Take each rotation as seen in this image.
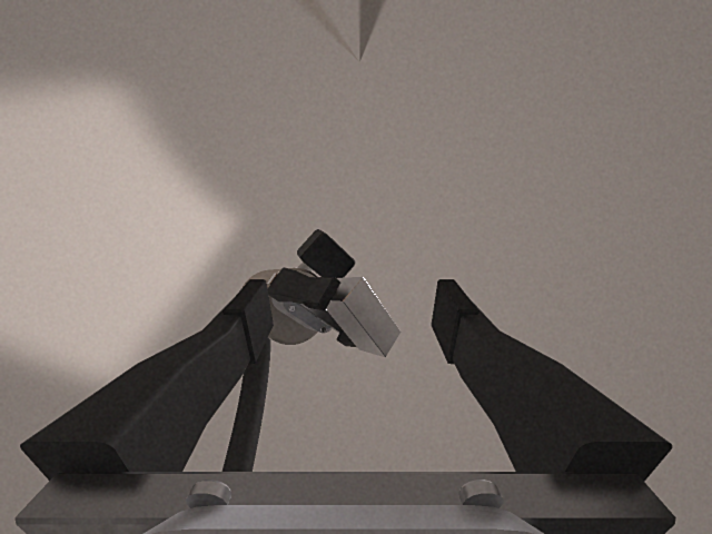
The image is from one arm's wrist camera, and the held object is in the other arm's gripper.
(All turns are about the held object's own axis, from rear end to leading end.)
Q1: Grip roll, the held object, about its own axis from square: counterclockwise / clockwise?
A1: clockwise
